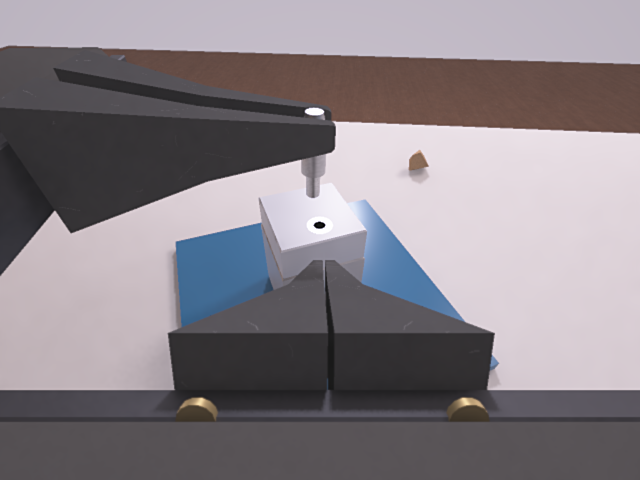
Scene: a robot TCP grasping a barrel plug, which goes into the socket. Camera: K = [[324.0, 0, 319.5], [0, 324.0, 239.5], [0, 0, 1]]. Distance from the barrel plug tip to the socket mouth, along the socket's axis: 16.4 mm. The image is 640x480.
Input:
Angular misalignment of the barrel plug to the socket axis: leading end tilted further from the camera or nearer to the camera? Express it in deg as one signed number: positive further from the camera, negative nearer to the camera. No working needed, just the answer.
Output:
-1
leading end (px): (312, 195)
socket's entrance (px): (319, 225)
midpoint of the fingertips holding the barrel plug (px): (332, 128)
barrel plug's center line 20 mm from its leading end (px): (313, 149)
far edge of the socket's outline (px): (319, 221)
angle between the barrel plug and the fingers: 91 deg
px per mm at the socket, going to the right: 2.3
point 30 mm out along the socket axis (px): (320, 164)
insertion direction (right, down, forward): [-0.01, 0.74, 0.68]
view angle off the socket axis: 50 deg
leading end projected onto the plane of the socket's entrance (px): (313, 226)
